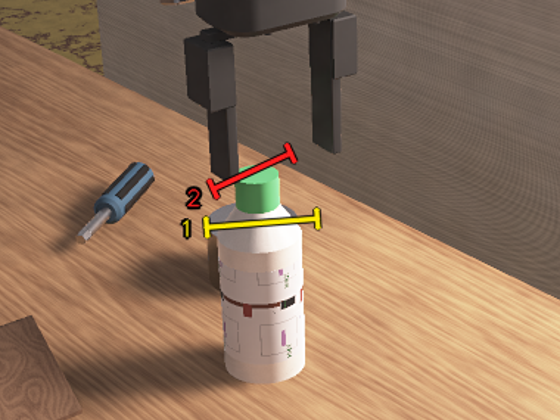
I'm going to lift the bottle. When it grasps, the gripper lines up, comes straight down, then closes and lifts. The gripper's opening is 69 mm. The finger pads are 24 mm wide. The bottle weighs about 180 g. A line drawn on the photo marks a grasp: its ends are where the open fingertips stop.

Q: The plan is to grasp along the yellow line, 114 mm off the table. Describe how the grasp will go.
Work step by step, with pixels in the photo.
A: Open fingertips: [206, 227] and [317, 218]
Way in: clear.
The fingers overlap it by 24 mm from their tips.
They meet a corner or a slope.
That's too steep for friction to hold.
Answer: It slips out of the fingers as they lift.
